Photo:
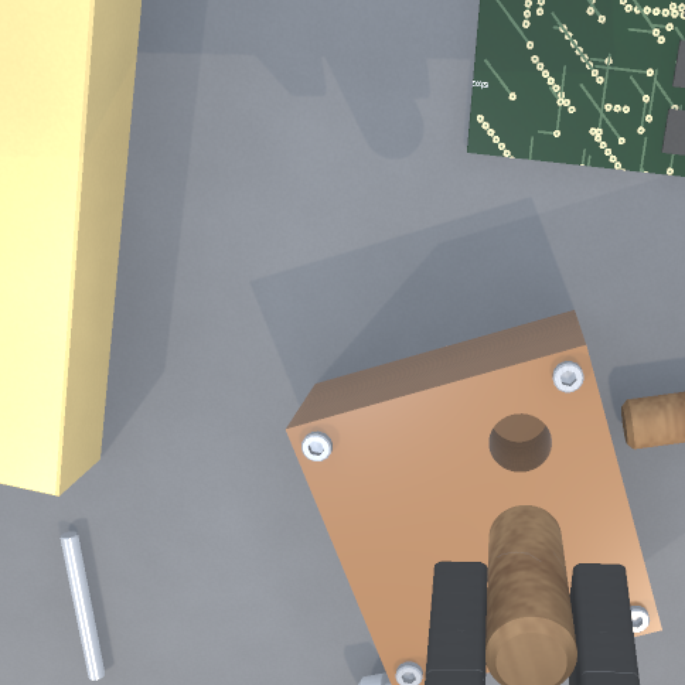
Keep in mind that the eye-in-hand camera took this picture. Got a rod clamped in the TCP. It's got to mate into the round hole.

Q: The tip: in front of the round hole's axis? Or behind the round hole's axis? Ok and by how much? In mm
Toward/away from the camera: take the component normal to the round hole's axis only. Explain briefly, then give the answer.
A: Tip at (525, 533), round hole at (520, 443)
Gap along the axis ≈ 41.4 mm
Pushed straight in, it lands at (520, 443)
Its miss has a component of 0.6 px away from the viewer
Scale that way ≈ 4.19 px/mm
Offset = 0.6 / 4.19 = 0.1 mm
So: behind, 0.1 mm

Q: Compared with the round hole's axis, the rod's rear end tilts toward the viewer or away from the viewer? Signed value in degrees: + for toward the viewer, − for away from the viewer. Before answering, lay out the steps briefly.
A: If it were straight, the rod would be seen about 28° from end-on
It's seen about 28° from end-on
Its rear end leans 28 - 28 = 0°
So: 0
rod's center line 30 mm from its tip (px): (530, 633)
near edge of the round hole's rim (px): (518, 413)
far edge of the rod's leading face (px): (526, 557)
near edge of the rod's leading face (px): (523, 508)
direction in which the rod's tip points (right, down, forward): [0.00, -0.36, 0.93]
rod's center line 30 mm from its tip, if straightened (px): (530, 633)
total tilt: 0 degrees
